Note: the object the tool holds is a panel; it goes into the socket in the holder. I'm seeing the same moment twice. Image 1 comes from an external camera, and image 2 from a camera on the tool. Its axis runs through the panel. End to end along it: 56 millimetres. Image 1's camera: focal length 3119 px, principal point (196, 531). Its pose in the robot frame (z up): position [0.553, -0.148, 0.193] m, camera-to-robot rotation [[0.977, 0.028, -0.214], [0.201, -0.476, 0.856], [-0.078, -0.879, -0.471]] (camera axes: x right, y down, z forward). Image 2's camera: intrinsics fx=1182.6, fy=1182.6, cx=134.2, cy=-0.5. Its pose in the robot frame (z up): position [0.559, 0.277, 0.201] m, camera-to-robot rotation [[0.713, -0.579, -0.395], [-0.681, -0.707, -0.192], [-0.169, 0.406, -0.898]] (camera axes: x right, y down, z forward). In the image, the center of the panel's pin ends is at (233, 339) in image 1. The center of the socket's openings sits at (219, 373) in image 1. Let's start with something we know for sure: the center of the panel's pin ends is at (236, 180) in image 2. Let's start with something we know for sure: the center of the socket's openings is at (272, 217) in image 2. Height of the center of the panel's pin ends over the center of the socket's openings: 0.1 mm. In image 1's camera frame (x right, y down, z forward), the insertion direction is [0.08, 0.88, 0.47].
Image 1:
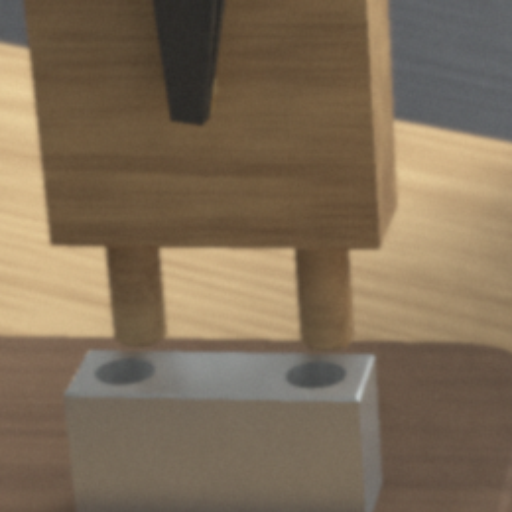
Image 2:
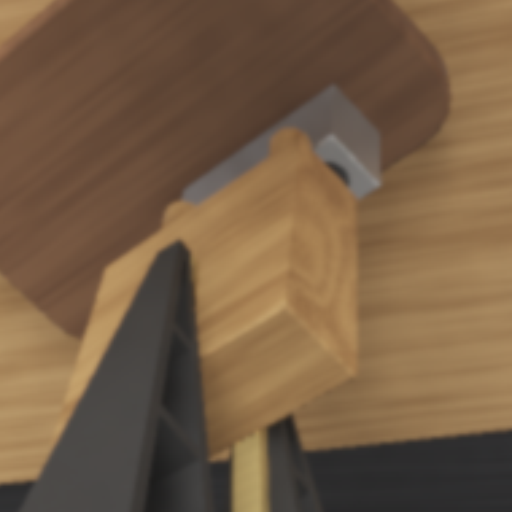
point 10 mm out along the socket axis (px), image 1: (213, 300)
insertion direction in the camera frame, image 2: [0.17, -0.41, 0.90]
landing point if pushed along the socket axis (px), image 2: (236, 180)
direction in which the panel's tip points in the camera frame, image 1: [0.08, 0.88, 0.47]
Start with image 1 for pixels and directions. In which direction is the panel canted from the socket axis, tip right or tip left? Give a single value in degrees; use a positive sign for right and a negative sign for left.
0
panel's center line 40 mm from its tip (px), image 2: (210, 333)
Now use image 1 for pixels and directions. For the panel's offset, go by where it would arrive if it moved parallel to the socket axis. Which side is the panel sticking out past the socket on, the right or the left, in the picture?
right
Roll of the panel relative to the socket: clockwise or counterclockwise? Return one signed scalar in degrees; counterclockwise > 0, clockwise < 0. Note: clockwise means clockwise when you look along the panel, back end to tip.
-1
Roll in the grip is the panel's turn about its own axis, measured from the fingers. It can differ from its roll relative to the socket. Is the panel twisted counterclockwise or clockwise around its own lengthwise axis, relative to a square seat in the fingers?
counterclockwise
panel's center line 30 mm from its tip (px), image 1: (215, 117)
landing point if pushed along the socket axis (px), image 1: (233, 340)
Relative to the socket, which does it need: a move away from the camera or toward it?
toward
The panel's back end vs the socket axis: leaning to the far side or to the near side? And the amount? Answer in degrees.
0 deg
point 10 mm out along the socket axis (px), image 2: (269, 251)
